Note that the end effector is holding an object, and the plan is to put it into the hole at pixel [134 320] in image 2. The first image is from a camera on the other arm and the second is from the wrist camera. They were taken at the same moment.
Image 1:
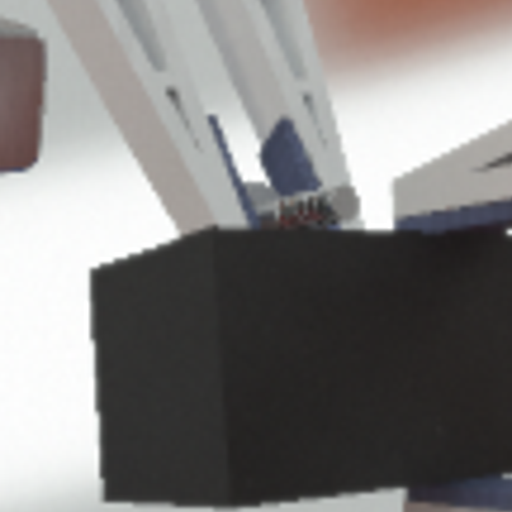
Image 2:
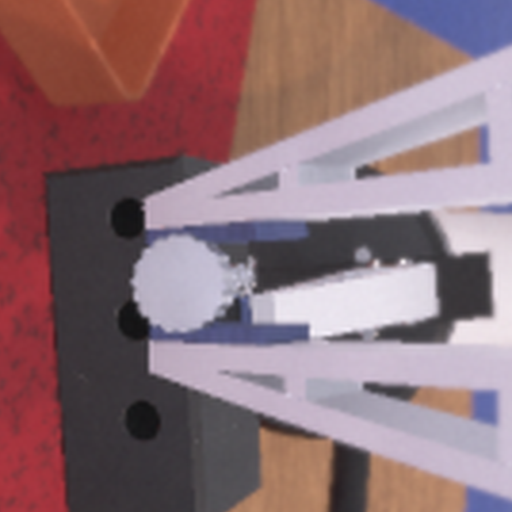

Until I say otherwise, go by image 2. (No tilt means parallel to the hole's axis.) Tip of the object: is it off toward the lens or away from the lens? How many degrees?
Away from the lens, 3°
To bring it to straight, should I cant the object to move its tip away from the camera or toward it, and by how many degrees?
Tip toward the camera, 3°
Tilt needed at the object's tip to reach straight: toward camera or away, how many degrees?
Toward, 3°
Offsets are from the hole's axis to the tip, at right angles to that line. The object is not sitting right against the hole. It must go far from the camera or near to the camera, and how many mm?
Far from the camera, by 19.0 mm.
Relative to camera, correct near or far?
Far
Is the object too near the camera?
Yes
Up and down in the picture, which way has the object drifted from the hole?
Up
